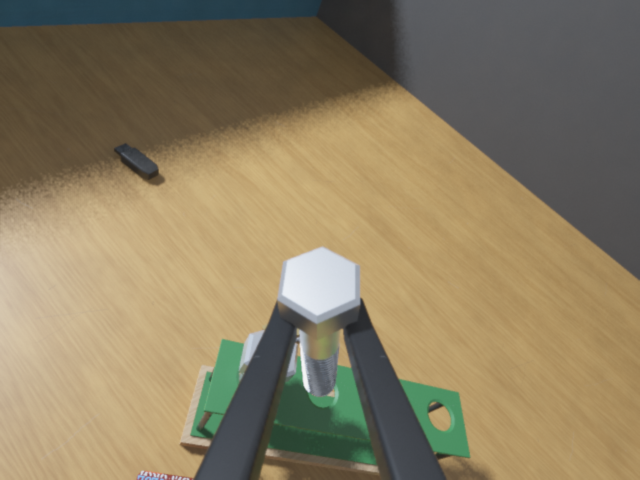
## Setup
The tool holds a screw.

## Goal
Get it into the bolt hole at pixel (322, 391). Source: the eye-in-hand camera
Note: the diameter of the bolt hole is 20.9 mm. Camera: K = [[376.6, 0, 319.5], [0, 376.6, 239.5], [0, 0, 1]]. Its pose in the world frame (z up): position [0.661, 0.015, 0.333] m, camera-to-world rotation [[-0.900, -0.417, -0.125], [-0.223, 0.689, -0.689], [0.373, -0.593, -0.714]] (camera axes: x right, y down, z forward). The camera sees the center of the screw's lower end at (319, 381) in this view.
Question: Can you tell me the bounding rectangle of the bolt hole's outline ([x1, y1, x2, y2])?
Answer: [308, 376, 335, 406]

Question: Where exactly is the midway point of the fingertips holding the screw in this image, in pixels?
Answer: (320, 307)

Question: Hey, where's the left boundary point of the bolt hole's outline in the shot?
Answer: (308, 389)

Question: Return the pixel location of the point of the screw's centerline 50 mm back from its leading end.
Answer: (319, 346)

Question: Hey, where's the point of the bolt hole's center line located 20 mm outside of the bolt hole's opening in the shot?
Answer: (333, 382)

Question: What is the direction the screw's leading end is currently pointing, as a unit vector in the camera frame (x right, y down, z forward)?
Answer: [0.00, 0.64, 0.77]

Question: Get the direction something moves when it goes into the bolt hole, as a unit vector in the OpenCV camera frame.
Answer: [-0.37, 0.59, 0.71]

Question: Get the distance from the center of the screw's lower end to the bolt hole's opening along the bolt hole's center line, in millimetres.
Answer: 37.1 mm

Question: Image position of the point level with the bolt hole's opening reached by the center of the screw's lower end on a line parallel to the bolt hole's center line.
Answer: (299, 398)

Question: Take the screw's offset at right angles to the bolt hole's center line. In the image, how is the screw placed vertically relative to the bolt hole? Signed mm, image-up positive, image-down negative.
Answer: -7.0 mm

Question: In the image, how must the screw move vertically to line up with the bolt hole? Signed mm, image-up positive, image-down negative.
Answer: +7.0 mm

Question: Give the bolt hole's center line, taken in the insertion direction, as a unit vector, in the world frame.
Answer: [0.00, 0.00, -1.00]

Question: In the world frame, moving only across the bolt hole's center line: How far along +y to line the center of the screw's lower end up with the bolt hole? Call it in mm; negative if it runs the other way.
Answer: -10.8

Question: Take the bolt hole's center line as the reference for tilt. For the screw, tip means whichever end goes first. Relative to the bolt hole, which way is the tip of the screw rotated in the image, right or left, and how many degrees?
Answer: Right, 22 degrees

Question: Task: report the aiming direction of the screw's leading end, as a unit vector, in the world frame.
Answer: [-0.36, -0.08, -0.93]

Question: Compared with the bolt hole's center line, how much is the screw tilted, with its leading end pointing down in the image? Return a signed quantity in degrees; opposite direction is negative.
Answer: 0

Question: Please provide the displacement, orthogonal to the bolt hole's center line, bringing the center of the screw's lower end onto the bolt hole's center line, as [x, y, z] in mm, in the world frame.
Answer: [-14.6, -10.8, 0.0]

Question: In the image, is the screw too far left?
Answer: Yes

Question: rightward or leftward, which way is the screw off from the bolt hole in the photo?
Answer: leftward
